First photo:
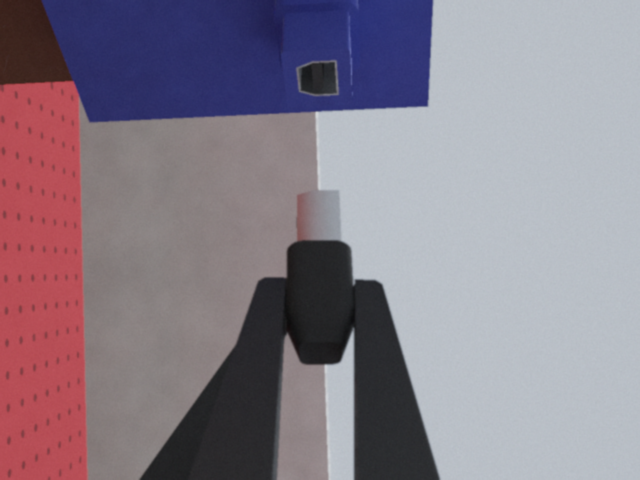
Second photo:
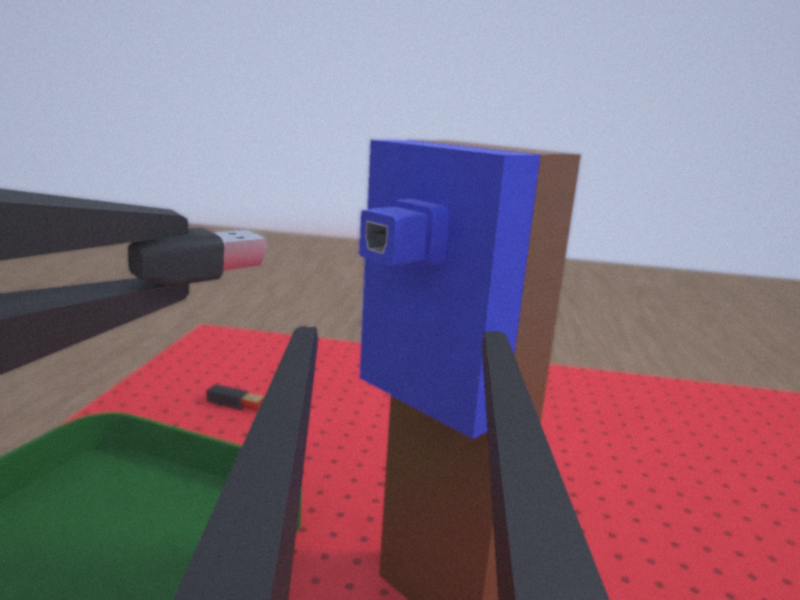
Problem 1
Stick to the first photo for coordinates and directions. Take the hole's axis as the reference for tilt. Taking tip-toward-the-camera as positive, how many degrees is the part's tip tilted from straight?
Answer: 1.9 degrees
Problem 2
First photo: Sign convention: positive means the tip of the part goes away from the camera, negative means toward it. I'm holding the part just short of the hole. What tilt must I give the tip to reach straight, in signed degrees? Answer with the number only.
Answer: 1.9
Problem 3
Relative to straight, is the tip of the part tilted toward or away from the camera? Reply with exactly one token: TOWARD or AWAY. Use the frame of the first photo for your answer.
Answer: TOWARD
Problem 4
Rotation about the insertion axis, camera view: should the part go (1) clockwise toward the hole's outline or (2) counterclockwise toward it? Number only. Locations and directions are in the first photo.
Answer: 2
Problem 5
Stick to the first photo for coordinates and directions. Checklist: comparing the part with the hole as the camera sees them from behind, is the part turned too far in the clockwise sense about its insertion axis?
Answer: Yes
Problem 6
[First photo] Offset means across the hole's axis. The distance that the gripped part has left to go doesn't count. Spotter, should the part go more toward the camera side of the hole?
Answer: No
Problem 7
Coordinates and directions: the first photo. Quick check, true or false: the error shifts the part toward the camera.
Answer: True
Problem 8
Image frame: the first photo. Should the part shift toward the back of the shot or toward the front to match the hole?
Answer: Toward the back
